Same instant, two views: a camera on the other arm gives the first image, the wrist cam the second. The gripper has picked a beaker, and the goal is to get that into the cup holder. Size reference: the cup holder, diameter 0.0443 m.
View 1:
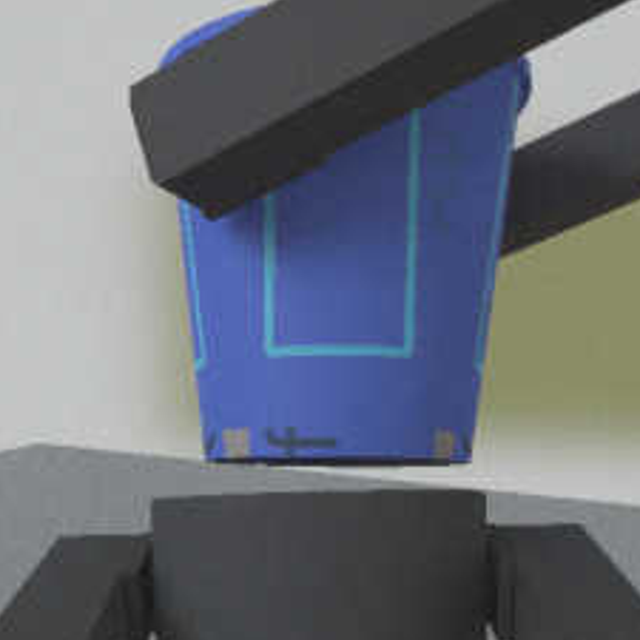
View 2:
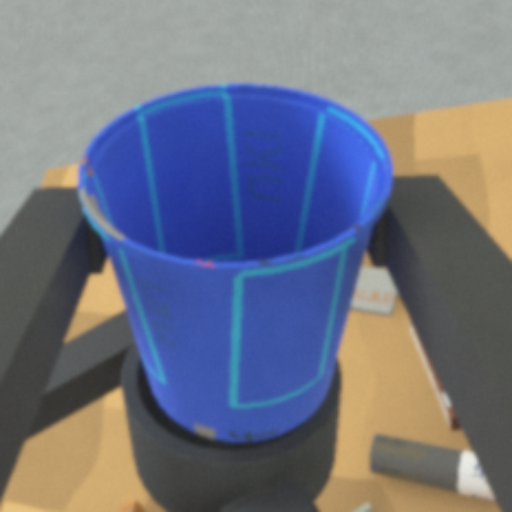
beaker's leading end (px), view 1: [336, 462]
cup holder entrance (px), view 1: [317, 495]
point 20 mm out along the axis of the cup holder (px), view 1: [314, 365]
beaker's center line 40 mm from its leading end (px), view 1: [340, 200]
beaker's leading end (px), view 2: [239, 363]
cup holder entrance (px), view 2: [230, 370]
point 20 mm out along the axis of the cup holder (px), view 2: [228, 308]
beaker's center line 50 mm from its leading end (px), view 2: [233, 188]
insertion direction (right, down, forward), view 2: [0.06, 0.80, 0.59]
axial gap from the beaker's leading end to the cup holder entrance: 5.1 mm
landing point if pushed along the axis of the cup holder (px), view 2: [239, 378]
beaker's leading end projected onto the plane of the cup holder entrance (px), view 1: [337, 495]
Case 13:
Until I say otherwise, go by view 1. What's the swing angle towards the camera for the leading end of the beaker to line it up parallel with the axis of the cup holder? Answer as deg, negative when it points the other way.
1
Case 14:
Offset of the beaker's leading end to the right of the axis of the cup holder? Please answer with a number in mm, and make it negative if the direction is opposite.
3.2
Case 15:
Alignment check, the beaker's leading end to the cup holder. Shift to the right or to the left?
left
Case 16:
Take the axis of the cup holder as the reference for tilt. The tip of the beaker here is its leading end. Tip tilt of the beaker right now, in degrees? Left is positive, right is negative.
+2°
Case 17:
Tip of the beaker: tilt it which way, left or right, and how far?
2° to the right
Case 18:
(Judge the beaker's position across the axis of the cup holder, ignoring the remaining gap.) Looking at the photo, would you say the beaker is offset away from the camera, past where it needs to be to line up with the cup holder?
Yes
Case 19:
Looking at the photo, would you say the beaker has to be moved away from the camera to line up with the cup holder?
No
